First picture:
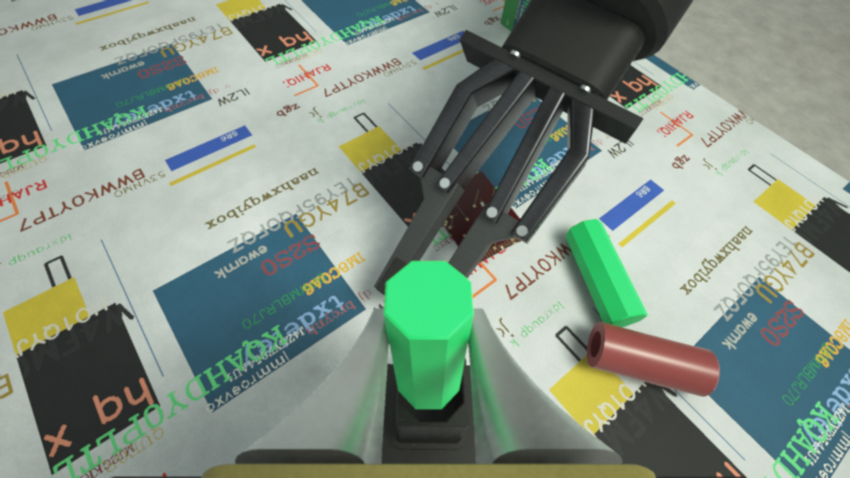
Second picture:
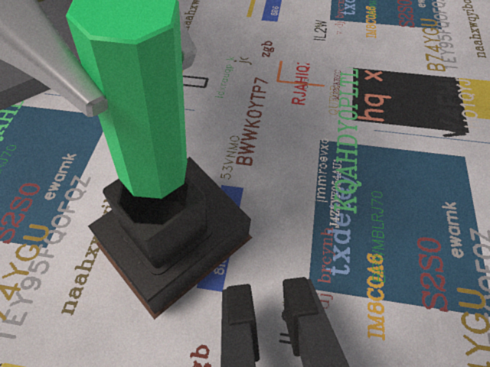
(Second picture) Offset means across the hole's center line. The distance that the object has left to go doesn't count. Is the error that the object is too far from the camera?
Yes

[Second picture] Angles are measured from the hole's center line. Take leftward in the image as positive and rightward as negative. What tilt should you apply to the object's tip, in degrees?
-3°

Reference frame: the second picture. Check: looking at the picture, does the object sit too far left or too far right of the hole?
Too far right

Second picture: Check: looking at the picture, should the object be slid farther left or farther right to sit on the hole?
Farther left

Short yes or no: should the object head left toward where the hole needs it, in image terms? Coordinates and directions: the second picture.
Yes
